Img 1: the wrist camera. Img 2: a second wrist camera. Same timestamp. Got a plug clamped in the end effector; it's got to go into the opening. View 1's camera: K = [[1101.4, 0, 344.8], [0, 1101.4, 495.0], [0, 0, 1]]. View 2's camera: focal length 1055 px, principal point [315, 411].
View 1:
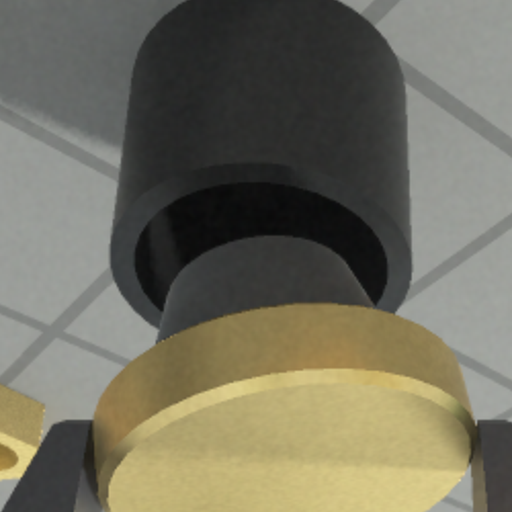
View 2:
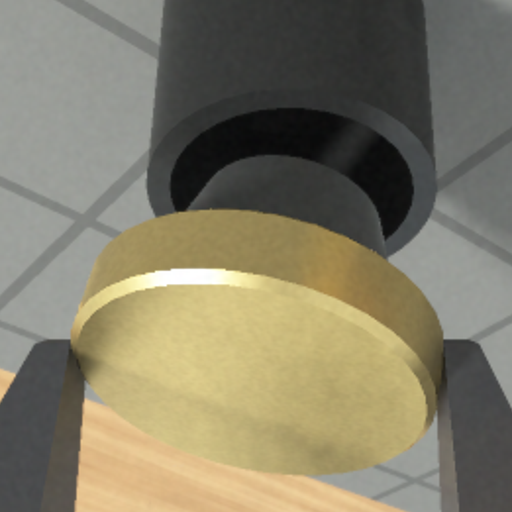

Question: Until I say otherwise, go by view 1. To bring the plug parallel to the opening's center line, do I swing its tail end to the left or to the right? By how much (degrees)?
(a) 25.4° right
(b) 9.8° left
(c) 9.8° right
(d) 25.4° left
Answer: b
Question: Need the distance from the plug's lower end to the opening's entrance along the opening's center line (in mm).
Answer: 3.9 mm
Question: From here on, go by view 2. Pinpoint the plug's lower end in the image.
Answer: [291, 220]
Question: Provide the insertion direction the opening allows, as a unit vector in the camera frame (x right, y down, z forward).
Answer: [0.00, -0.88, 0.47]
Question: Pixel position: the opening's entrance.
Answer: [292, 196]
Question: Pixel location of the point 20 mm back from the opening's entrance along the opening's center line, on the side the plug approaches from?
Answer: [290, 327]
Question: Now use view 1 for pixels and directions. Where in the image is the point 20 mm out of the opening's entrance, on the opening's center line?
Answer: [255, 410]
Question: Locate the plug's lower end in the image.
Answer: [261, 298]
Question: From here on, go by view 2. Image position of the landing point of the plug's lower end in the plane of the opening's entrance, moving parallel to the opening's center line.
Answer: [291, 196]
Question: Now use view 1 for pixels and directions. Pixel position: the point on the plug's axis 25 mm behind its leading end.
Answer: [291, 478]
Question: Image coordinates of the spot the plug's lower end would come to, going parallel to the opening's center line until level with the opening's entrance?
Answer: [262, 273]
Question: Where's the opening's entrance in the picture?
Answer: [262, 273]
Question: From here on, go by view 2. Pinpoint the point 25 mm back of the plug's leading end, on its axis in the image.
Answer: [252, 386]
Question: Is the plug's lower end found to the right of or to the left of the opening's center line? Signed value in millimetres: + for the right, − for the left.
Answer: -0.1
